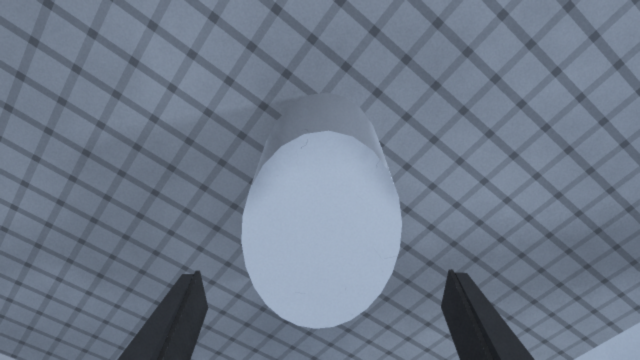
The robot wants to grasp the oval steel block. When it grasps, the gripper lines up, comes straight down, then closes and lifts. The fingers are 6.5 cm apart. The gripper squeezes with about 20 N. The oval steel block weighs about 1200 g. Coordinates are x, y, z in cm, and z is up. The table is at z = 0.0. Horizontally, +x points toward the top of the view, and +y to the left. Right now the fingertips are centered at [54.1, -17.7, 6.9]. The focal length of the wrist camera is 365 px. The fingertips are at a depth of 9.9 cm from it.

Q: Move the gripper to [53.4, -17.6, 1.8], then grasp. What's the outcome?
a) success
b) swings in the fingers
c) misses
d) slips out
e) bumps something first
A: a

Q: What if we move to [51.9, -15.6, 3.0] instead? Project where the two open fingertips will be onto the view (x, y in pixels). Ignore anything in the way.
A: [188, 256] and [353, 255]

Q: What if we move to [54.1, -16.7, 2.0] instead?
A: [215, 195] and [382, 194]

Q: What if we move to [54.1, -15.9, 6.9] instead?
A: [137, 289] and [376, 288]

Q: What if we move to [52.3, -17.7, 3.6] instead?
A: [236, 258] and [410, 258]
